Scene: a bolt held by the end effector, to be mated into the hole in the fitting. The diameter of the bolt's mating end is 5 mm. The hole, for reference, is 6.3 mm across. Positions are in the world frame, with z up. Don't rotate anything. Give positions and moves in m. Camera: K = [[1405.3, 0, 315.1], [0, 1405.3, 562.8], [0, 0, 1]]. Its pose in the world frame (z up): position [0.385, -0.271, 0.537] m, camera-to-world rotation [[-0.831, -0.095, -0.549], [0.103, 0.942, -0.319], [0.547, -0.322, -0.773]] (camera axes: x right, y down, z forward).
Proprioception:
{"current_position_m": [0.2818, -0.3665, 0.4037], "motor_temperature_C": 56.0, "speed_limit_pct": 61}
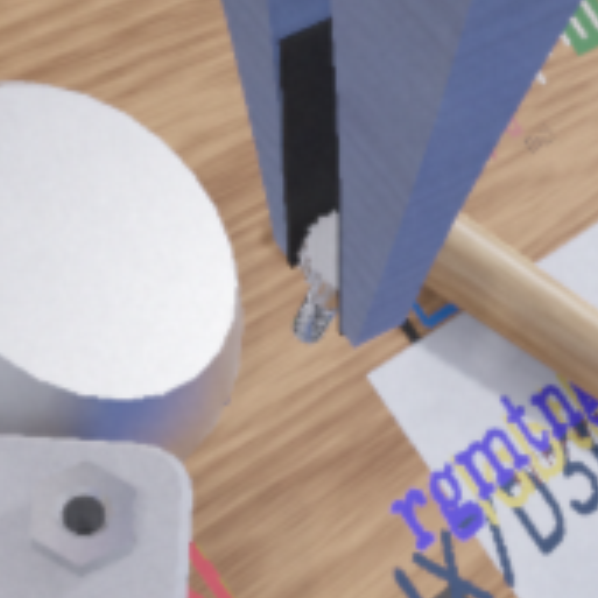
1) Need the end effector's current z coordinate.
0.4037
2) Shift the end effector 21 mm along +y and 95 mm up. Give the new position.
[0.2818, -0.3455, 0.4987]
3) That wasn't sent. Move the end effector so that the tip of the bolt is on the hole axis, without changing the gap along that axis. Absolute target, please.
[0.3124, -0.3442, 0.3900]
